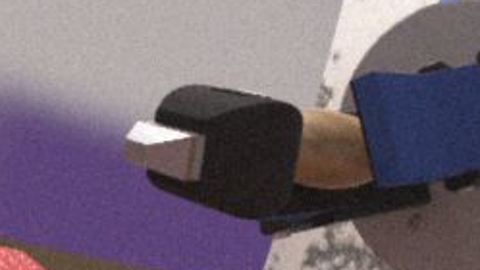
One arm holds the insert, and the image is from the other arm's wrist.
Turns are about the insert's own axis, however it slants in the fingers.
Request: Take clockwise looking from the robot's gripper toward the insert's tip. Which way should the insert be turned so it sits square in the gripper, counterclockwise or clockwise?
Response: clockwise
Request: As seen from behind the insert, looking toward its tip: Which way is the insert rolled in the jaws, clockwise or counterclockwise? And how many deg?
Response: 27° counterclockwise
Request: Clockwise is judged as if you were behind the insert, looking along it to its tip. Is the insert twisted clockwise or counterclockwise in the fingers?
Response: counterclockwise
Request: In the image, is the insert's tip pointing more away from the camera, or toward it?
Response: toward
